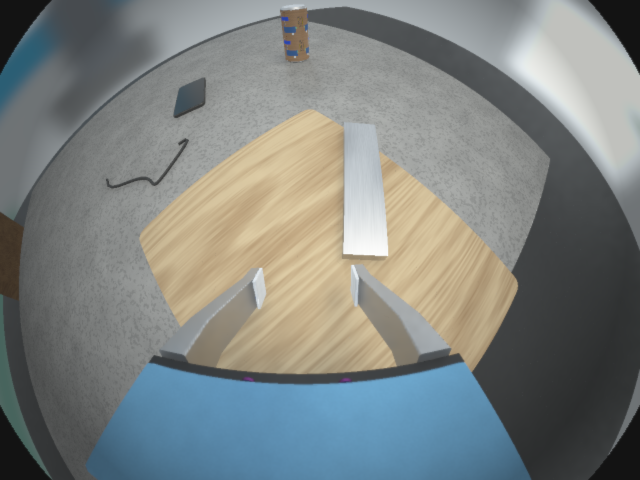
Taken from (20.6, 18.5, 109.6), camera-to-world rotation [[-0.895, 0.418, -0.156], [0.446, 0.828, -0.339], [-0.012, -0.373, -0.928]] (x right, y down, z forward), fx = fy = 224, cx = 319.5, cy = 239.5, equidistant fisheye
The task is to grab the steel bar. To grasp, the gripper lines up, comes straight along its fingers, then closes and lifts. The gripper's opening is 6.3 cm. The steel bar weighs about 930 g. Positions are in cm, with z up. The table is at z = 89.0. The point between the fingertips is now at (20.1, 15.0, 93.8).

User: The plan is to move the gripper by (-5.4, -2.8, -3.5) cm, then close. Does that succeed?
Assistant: No.
